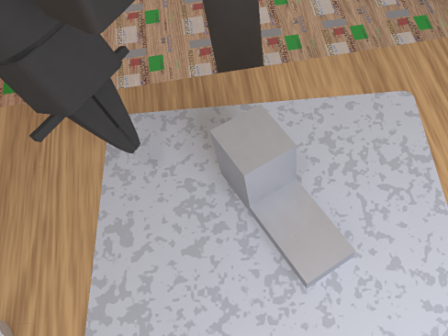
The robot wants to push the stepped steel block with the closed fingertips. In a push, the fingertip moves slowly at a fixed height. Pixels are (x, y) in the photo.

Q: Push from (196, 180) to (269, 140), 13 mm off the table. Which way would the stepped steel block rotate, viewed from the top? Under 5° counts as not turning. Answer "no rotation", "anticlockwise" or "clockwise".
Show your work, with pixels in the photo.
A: In the photo, it goes mostly right.
The center of mass is at (267, 178). Projected to the push's height, it's at (267, 185).
The push's line passes above the center of mass.
Pushing right, above the center of mass, turns it clockwise.
Answer: clockwise
